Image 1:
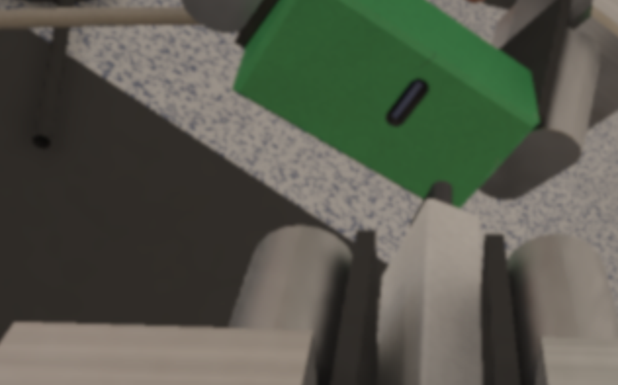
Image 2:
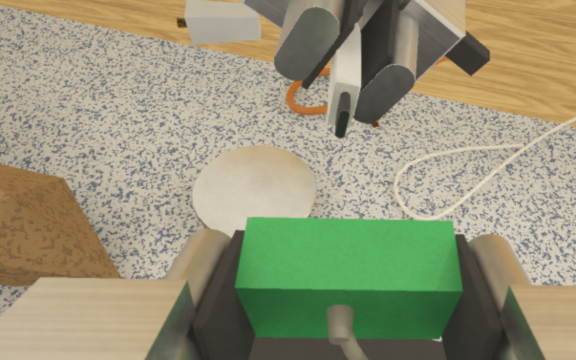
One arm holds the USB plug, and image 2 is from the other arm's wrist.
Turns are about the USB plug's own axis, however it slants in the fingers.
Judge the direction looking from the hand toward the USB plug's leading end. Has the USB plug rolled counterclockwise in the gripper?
no
